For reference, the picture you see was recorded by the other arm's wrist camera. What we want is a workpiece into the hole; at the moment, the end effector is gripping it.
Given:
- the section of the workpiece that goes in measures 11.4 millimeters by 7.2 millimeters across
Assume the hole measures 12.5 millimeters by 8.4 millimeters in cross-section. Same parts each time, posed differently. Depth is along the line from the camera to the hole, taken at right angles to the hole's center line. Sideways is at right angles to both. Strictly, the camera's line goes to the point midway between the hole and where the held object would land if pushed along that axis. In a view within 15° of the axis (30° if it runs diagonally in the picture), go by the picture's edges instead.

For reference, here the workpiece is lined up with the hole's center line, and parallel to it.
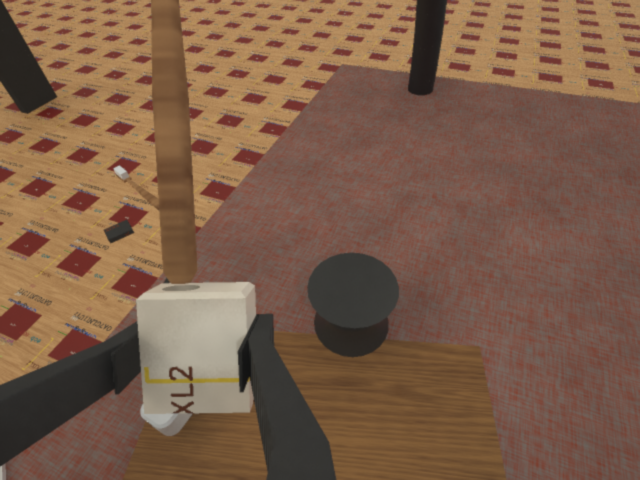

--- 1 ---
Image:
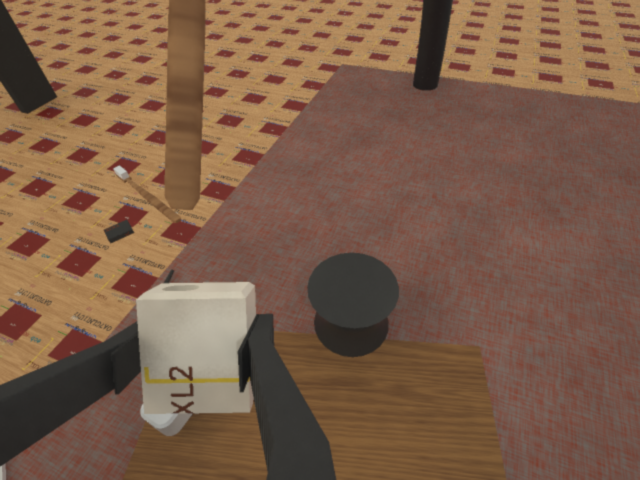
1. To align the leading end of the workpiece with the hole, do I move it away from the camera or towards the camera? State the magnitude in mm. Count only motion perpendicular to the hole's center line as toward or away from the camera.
0.2 mm towards
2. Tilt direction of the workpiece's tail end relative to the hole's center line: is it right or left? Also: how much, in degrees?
4 deg right
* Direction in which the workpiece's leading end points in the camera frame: [-0.07, 0.99, 0.11]
